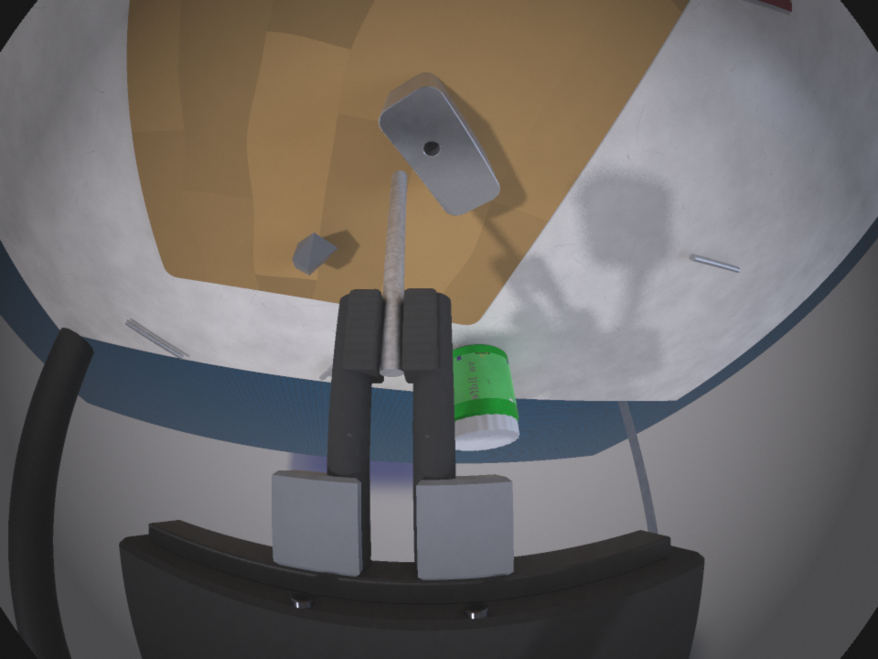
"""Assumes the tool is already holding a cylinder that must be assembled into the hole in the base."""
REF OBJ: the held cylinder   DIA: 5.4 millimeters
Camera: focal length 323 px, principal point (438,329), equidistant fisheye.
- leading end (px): (399,176)
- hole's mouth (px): (431,148)
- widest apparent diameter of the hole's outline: 17 px
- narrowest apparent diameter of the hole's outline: 15 px
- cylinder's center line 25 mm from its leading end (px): (396,223)
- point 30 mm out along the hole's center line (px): (435,188)
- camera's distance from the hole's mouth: 11.9 cm
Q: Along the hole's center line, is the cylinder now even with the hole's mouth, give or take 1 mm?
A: no
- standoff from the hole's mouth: 3.9 mm
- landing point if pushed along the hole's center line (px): (400,171)
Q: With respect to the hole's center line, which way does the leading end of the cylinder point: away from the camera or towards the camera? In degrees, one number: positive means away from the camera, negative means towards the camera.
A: -8
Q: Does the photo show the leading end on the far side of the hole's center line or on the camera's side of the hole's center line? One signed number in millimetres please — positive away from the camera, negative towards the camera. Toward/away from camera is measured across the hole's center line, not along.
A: 9.3
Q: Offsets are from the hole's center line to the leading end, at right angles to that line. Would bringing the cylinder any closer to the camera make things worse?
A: No
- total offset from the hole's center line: 14.6 mm
